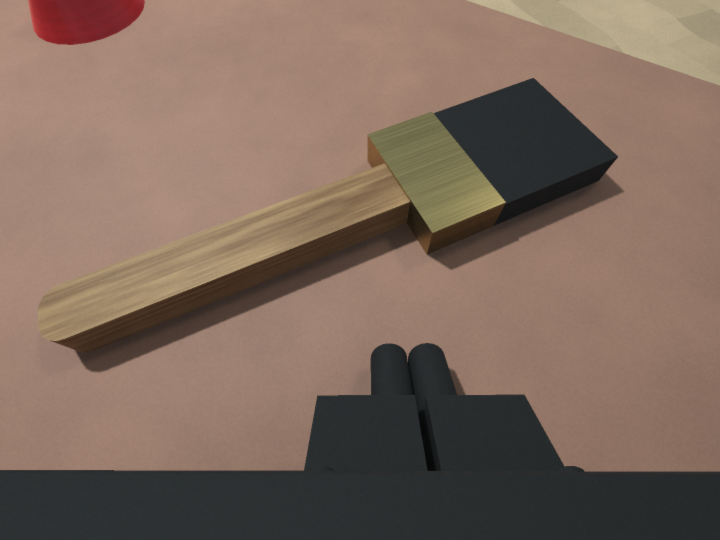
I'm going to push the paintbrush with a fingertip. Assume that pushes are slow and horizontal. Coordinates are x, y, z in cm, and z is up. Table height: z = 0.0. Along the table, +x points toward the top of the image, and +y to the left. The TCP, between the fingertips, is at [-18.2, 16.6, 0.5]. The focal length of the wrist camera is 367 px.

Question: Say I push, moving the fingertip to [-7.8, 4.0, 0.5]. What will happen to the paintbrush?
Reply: It slides along with almost no turn.

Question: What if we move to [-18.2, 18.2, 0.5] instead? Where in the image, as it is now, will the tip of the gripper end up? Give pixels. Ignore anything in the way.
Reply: [349, 359]
